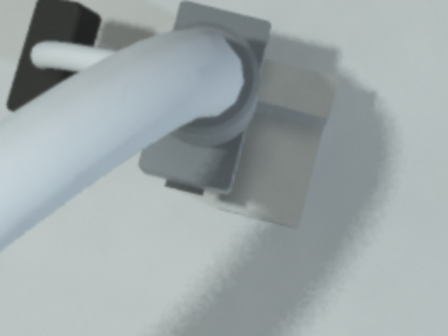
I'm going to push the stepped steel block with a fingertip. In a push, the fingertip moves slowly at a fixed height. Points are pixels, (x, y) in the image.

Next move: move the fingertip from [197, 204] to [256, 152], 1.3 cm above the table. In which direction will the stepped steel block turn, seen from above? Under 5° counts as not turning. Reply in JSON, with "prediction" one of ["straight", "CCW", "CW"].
{"prediction": "CCW"}
